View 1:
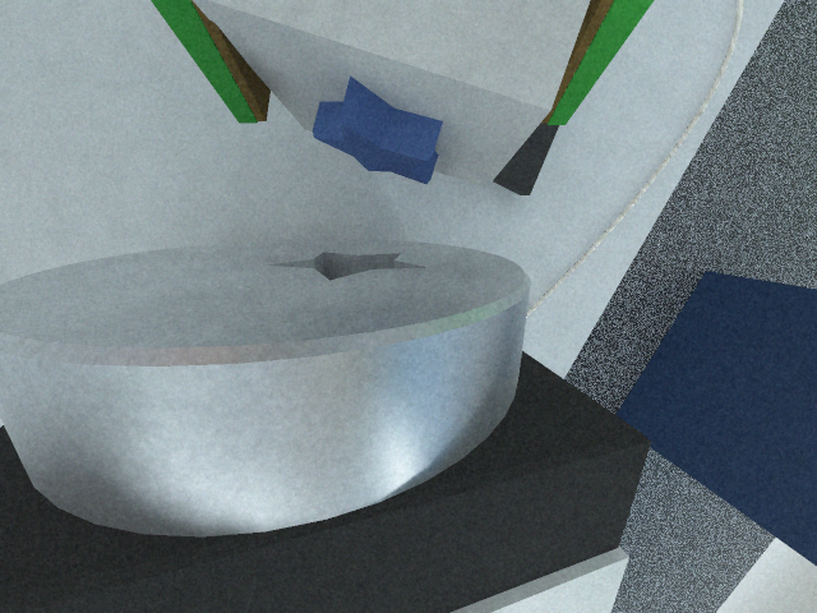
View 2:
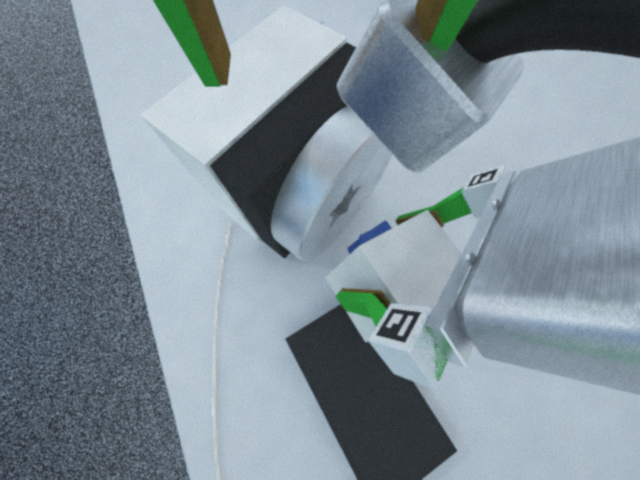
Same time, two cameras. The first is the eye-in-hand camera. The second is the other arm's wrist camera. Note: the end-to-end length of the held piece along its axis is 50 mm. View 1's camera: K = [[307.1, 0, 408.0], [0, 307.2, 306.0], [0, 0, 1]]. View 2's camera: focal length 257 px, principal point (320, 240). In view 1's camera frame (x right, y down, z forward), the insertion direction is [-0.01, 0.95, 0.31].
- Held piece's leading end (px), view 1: (376, 158)
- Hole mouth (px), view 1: (351, 261)
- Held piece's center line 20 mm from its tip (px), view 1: (404, 61)
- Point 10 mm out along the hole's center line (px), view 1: (349, 217)
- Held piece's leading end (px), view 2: (367, 234)
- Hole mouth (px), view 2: (343, 205)
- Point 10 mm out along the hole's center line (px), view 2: (356, 214)
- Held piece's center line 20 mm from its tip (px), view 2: (387, 262)
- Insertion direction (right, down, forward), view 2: [-0.78, -0.59, 0.22]
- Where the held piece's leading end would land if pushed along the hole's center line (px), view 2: (337, 212)
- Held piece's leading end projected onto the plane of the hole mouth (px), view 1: (378, 260)
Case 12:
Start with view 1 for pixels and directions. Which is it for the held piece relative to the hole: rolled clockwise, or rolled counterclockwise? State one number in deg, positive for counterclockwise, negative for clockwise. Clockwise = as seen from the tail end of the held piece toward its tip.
-21
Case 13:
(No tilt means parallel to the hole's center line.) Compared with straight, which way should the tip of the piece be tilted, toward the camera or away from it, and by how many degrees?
Away from the camera, 7°
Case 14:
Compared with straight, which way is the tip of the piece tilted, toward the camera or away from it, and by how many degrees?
Toward the camera, 7°
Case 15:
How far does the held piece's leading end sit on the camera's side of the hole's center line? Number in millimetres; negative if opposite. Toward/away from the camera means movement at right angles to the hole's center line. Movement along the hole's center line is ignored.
-0.8
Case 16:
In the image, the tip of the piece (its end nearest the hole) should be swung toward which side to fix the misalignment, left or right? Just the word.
right
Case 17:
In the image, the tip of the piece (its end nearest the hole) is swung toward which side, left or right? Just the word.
left
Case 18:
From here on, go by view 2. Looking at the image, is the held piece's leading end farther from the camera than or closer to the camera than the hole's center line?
Closer
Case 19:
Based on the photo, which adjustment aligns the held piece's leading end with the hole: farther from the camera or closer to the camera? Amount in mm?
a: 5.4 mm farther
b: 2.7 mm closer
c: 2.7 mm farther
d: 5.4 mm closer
c
